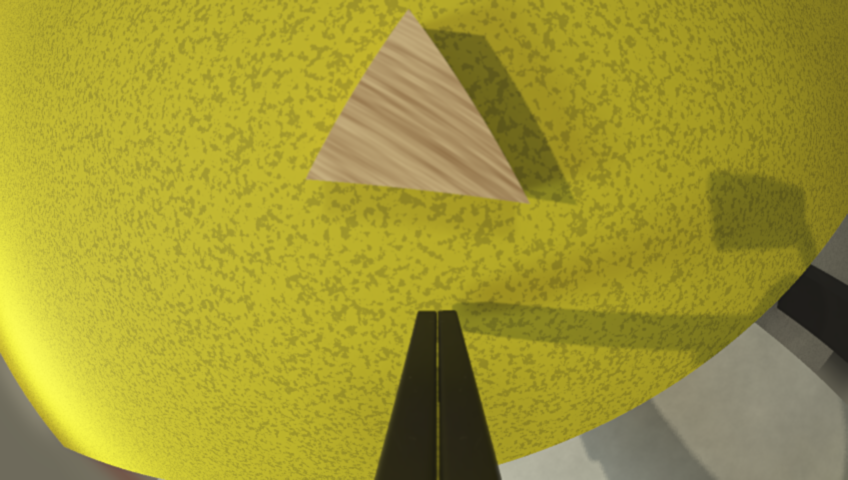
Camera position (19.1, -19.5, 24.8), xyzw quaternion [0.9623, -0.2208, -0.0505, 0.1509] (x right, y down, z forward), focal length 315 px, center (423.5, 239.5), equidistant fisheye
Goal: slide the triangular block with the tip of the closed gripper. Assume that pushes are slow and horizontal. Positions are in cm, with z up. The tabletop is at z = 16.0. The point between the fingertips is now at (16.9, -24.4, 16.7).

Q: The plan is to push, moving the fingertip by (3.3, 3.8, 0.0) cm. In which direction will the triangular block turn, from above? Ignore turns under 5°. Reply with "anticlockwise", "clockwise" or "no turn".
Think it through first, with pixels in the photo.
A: The push goes from (437, 322) to (487, 159).
In the photo, it goes mostly up.
The center of mass is at (415, 127).
The push's line passes right of the center of mass.
Pushing up, right of the center of mass, turns it counterclockwise.
Answer: anticlockwise

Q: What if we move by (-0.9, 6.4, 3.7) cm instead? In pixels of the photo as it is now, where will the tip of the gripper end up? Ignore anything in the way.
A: (222, 150)

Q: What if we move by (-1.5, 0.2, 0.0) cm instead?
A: (390, 333)

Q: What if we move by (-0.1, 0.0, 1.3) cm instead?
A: (434, 348)

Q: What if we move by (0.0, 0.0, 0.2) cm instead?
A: (437, 326)

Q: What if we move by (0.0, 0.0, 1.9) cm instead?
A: (437, 362)

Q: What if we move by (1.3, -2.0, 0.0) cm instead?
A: (499, 352)
